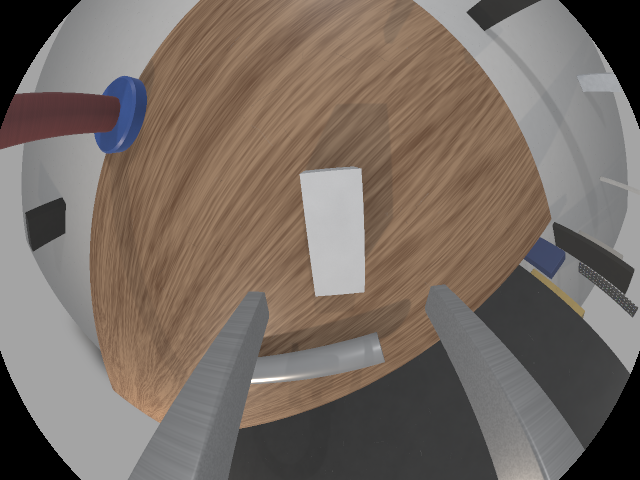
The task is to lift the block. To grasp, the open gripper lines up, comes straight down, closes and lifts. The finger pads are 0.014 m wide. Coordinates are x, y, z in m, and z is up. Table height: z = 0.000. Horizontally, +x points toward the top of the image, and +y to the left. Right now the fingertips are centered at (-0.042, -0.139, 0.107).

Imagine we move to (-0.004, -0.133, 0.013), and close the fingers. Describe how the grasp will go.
It's held firmly, and lifts cleanly.
